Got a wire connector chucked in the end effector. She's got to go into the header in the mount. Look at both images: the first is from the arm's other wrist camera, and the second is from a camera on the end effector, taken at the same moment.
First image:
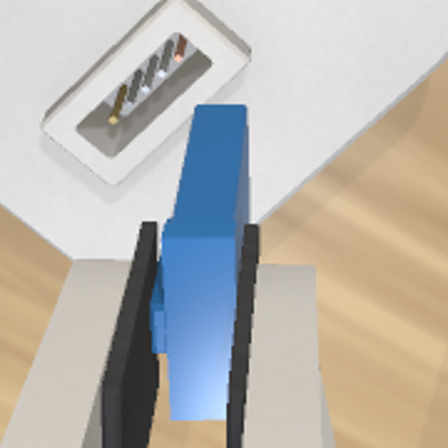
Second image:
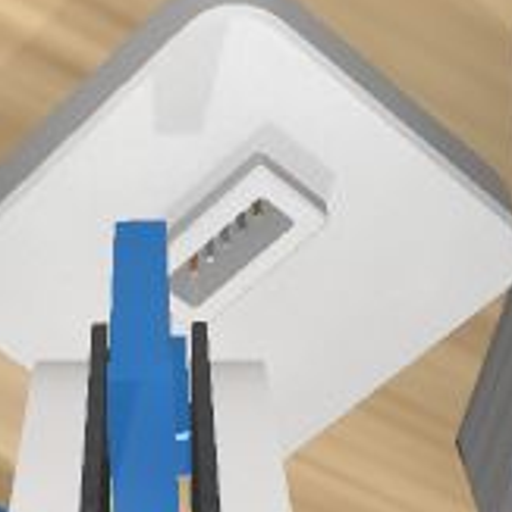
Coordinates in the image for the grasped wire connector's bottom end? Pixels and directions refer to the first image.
[223, 175]
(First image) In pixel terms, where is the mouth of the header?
[143, 96]
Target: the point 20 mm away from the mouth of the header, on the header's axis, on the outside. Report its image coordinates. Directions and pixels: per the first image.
[109, 210]
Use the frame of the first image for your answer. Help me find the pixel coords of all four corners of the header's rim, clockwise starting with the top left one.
[72, 129], [176, 29], [215, 63], [111, 160]
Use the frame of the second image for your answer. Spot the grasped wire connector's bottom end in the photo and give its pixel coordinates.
[143, 282]
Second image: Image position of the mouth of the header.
[227, 254]
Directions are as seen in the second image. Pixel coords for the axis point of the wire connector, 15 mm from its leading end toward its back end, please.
[143, 395]
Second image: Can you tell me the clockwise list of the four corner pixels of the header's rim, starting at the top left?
[159, 284], [261, 195], [296, 223], [194, 310]
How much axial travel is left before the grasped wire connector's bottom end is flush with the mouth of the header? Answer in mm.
8.7 mm
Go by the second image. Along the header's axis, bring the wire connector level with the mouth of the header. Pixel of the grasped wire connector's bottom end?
[144, 228]
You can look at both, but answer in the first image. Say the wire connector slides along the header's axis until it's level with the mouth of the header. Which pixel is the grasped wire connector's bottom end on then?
[230, 128]
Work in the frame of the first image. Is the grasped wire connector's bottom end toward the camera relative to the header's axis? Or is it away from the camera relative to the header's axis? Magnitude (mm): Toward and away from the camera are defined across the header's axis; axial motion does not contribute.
Away, 1.7 mm
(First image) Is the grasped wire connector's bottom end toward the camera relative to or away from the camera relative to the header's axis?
Away
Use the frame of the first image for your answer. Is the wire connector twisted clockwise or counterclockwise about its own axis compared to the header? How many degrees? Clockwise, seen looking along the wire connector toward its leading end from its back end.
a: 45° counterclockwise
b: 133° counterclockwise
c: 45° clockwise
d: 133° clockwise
a
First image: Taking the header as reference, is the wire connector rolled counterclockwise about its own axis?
Yes
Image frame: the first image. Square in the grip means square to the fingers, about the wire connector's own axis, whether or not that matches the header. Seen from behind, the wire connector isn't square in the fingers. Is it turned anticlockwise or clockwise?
anticlockwise
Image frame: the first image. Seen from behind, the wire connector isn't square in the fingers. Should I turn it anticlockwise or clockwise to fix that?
clockwise
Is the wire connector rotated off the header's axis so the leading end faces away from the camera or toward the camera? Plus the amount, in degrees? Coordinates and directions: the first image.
0°
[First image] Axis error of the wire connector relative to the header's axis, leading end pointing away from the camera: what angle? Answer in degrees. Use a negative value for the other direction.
0
